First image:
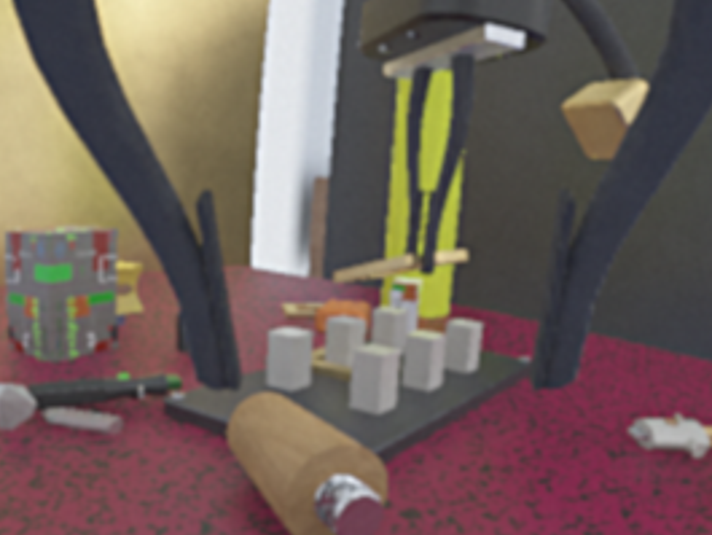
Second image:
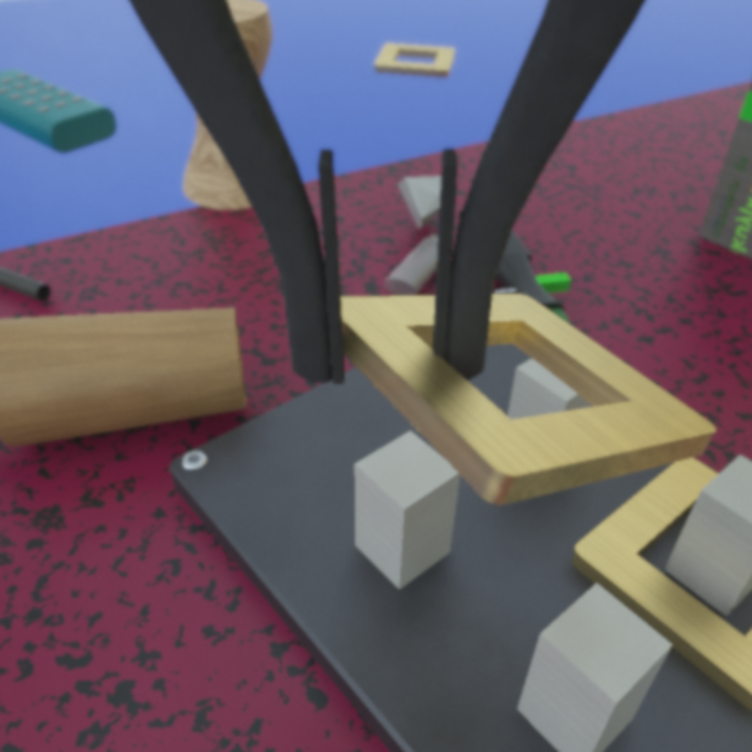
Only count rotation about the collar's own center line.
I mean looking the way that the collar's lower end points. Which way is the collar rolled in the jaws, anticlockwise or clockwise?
Anticlockwise
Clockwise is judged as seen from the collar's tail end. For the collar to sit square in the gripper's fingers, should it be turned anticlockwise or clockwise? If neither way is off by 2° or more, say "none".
Clockwise
